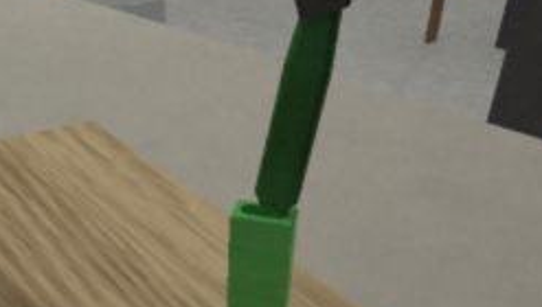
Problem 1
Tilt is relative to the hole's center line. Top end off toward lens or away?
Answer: away
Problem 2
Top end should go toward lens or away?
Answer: toward
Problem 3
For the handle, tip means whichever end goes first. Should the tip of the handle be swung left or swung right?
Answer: It should be swung right.
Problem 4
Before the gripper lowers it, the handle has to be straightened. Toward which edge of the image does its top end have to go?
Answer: Left
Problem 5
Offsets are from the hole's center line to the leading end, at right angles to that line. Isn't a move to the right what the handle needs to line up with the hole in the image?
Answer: No
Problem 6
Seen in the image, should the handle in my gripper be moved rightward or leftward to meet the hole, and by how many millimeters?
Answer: Leftward, 3 mm
